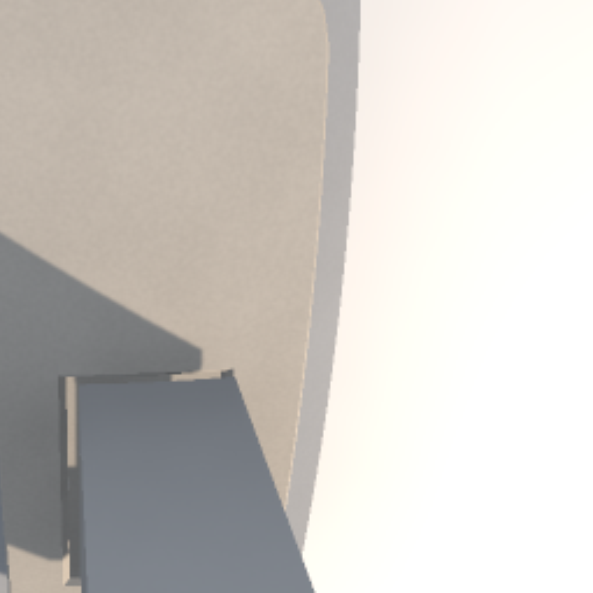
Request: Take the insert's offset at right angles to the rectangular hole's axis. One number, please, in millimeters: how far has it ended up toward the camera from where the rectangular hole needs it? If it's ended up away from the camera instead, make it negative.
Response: +2.2 mm
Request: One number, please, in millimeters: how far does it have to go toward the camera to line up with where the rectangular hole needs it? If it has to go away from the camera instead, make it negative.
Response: -2.2 mm
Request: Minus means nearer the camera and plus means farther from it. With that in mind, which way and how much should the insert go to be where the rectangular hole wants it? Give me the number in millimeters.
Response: +2.2 mm
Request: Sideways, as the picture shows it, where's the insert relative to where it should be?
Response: Too far right
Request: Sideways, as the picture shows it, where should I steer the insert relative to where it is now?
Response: Further left
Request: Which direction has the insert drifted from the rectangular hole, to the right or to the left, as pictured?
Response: It has drifted to the right.
